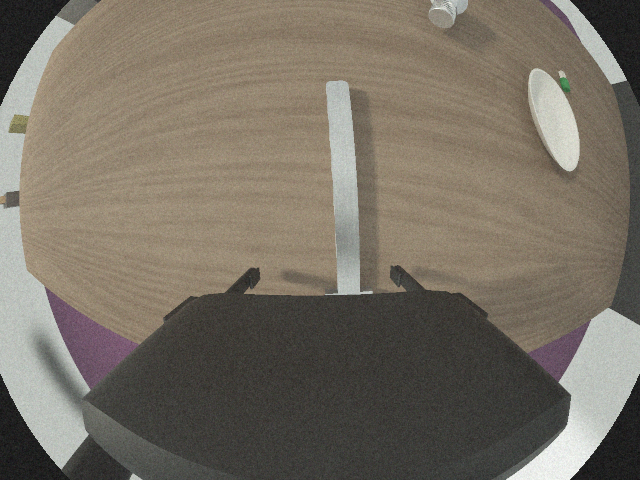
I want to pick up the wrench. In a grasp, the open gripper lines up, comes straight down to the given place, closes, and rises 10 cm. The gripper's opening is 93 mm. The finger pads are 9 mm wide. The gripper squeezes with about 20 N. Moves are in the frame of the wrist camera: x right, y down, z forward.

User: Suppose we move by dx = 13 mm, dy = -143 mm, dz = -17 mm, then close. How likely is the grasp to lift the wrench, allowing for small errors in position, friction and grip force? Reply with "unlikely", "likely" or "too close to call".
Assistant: unlikely
